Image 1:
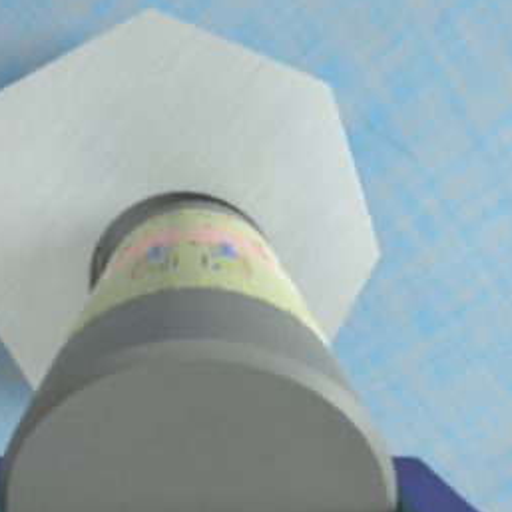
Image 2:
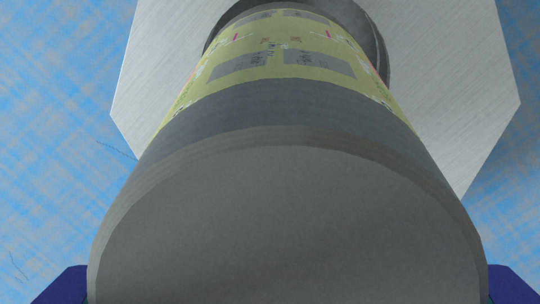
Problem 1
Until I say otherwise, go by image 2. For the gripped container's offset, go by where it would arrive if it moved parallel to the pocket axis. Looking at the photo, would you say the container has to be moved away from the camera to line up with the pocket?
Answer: No
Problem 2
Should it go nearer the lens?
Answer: Yes
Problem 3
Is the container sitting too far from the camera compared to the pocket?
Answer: Yes
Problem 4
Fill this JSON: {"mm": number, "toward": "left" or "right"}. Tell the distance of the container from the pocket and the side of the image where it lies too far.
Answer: {"mm": 4.0, "toward": "left"}
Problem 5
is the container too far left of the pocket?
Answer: yes
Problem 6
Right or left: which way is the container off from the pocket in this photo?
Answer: It's off to the left.
